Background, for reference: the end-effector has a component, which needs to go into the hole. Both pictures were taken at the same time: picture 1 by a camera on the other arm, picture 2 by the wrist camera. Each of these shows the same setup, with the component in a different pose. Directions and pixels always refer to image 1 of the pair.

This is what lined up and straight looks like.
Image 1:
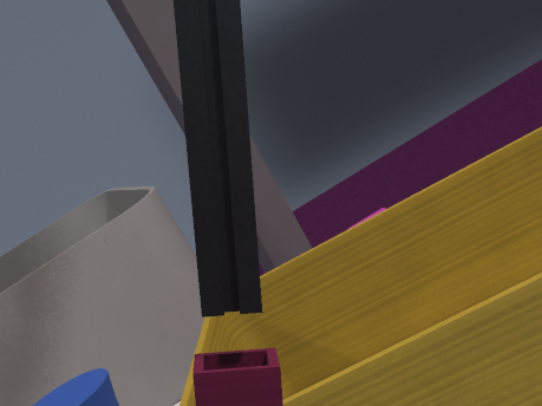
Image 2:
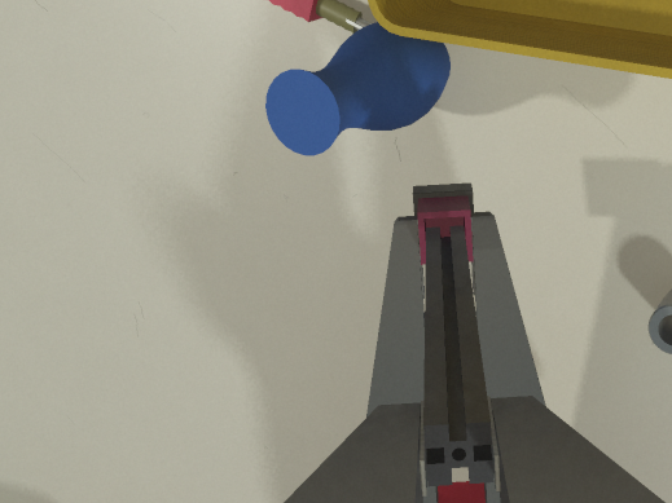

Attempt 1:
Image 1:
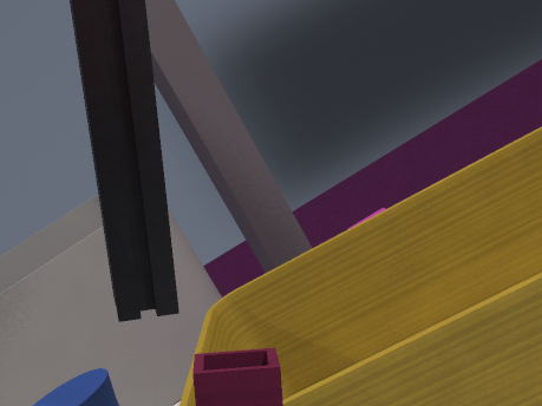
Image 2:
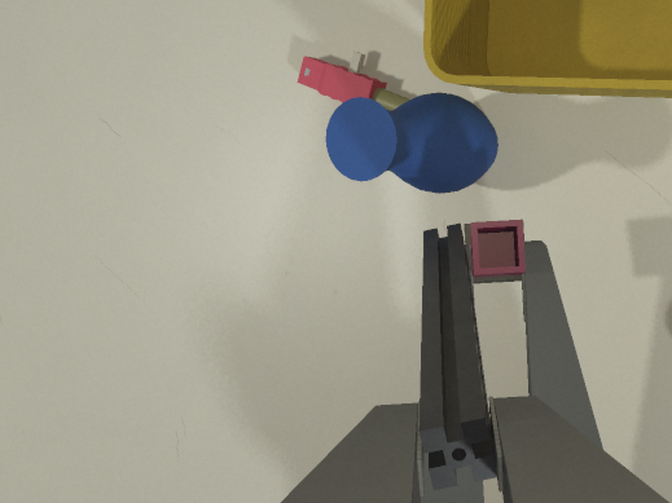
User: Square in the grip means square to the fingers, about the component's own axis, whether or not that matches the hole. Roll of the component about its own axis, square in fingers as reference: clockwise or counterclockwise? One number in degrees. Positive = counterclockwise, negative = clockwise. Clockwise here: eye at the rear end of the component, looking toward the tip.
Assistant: 8.7

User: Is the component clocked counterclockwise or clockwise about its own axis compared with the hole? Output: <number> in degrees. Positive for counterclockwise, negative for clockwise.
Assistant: 8.7

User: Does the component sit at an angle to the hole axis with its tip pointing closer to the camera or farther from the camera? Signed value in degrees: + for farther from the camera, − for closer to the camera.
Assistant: 16.9

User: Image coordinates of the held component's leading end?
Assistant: (145, 304)

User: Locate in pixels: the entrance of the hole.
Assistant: (235, 360)

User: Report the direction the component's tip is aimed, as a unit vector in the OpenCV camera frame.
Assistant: [0.04, 0.83, 0.56]

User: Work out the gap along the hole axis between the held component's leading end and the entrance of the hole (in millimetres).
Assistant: 11 mm

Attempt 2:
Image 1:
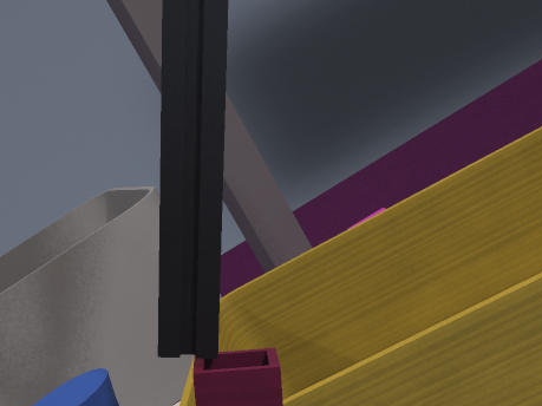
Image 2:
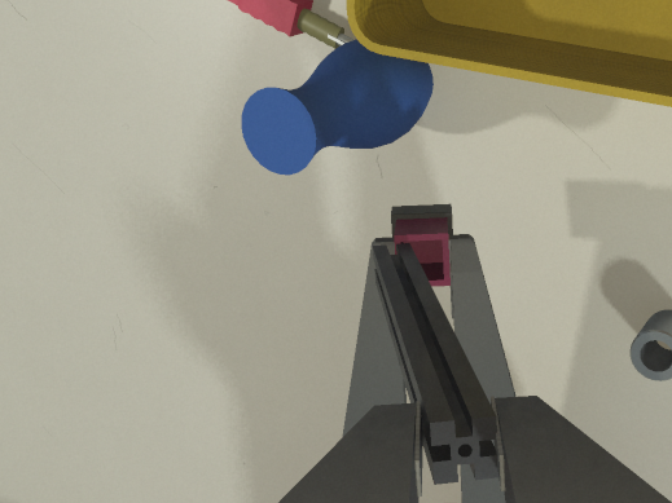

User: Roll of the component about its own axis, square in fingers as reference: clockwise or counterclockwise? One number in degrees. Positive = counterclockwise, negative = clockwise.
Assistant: 0.1

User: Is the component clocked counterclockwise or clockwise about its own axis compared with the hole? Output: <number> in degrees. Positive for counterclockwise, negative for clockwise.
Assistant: 0.9

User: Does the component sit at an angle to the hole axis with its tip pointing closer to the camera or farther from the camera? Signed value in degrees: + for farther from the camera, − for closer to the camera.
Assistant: -1.6

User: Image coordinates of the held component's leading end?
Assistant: (188, 352)

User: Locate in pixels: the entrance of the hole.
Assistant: (235, 360)

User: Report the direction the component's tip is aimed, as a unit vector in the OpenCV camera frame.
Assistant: [-0.04, 0.96, 0.26]

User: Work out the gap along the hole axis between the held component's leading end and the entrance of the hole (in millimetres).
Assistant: 2 mm

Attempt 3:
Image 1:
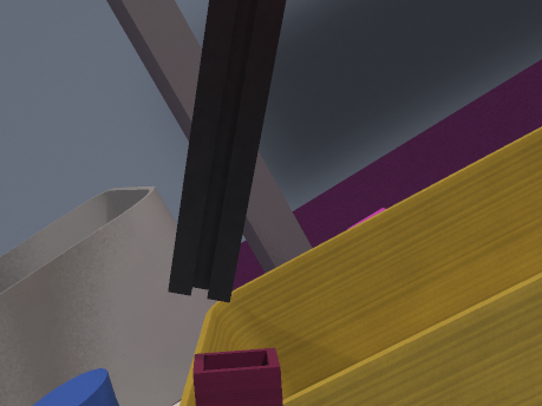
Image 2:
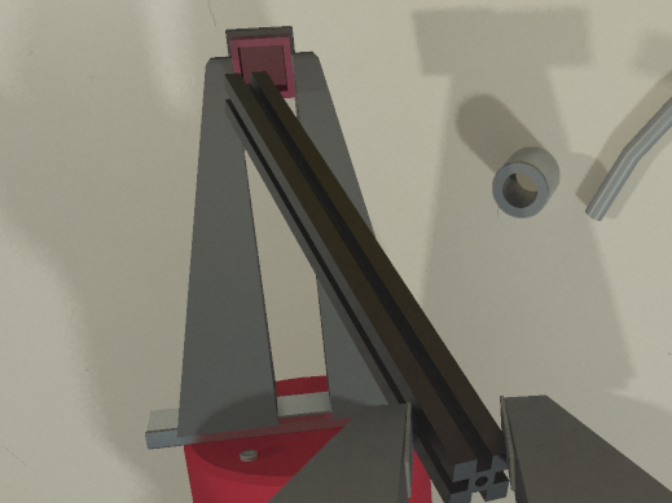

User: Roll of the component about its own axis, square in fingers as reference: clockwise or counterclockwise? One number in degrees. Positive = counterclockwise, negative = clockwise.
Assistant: -9.0

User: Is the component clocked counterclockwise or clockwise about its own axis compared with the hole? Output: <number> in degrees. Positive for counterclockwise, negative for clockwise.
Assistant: -3.4

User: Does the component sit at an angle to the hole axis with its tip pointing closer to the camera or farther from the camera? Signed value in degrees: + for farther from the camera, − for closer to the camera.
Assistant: 21.6

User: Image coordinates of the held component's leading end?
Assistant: (201, 281)

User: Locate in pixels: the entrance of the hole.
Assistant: (235, 360)

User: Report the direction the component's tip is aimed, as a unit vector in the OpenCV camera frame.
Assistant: [-0.19, 0.78, 0.60]

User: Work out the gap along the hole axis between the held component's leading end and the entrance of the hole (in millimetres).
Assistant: 14 mm

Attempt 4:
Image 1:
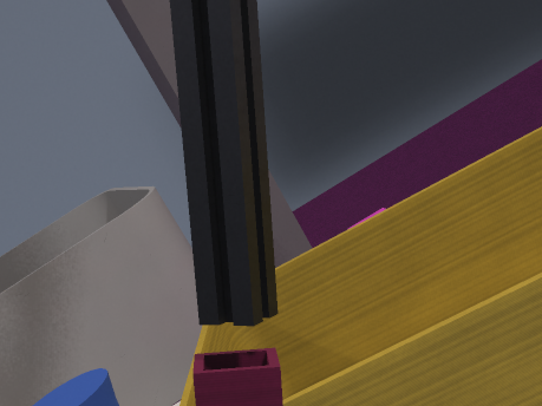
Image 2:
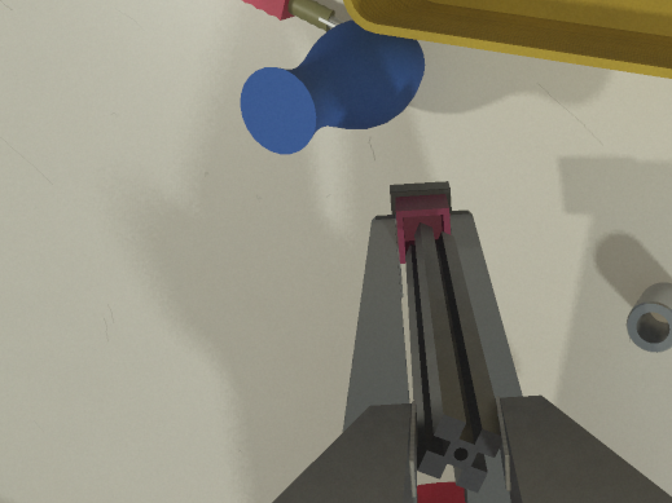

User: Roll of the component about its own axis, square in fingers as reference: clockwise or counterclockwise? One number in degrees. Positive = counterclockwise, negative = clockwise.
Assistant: -26.6

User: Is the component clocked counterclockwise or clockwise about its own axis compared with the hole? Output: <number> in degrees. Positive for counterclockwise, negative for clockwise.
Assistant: -26.6

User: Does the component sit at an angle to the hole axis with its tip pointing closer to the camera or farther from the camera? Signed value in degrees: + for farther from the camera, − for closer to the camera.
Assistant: 0.0

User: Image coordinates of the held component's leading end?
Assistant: (239, 319)

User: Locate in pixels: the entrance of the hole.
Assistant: (235, 360)

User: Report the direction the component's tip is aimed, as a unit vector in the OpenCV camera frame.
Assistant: [0.07, 0.95, 0.30]

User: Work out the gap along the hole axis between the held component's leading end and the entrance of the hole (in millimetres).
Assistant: 7 mm
